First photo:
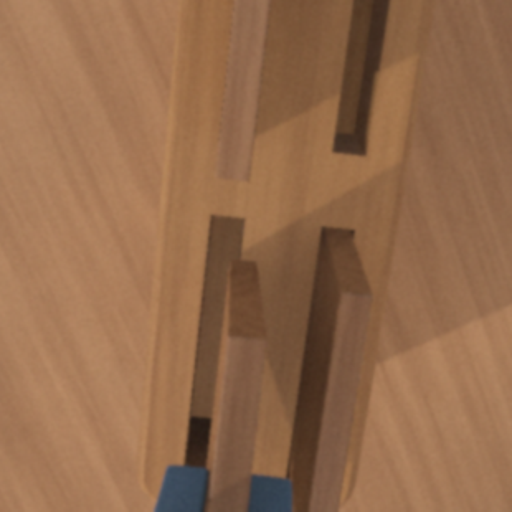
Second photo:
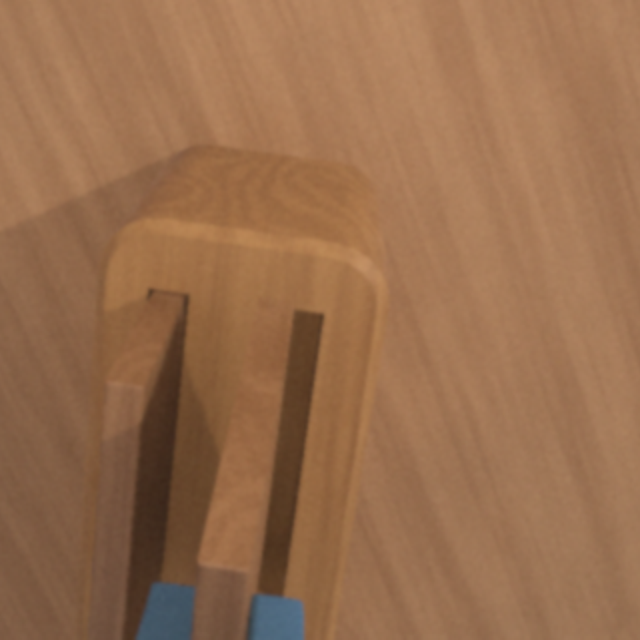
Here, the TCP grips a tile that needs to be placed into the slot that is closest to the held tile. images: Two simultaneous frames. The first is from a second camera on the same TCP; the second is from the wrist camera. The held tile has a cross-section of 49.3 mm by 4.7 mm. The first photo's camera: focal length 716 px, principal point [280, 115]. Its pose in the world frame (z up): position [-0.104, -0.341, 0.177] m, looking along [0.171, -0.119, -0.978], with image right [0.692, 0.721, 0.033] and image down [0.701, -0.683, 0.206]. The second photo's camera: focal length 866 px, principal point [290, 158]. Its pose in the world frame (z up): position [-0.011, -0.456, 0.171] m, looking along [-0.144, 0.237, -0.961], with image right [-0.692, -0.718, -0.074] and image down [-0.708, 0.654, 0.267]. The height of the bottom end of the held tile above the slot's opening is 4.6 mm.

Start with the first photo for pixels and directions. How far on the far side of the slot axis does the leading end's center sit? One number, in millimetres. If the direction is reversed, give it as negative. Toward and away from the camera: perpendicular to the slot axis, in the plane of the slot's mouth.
7

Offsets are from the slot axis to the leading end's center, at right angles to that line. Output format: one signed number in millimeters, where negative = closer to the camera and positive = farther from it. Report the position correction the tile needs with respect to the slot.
-7

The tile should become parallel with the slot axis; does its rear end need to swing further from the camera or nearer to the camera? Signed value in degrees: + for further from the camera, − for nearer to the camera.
10

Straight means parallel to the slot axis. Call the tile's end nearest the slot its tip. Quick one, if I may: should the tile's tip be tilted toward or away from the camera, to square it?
Toward

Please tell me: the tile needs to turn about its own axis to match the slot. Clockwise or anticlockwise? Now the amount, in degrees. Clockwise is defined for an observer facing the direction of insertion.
0°

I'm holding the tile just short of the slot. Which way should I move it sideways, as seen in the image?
Left.

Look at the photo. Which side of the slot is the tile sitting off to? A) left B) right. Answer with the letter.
B
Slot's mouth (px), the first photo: [213, 348]
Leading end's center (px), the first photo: [227, 397]
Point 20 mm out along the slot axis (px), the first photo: [205, 417]
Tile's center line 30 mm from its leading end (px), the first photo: [225, 492]
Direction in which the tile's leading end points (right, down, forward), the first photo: [-0.06, -0.03, 1.00]
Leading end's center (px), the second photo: [260, 440]
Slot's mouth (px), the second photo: [282, 464]
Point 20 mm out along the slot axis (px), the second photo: [269, 559]
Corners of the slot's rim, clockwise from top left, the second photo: [282, 307], [324, 313], [282, 604], [244, 599]
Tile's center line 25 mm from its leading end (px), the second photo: [231, 595]
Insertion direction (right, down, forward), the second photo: [0.07, -0.27, 0.96]
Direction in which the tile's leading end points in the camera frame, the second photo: [0.10, -0.43, 0.90]
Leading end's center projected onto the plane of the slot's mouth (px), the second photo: [263, 422]
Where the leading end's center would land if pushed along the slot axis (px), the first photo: [228, 383]
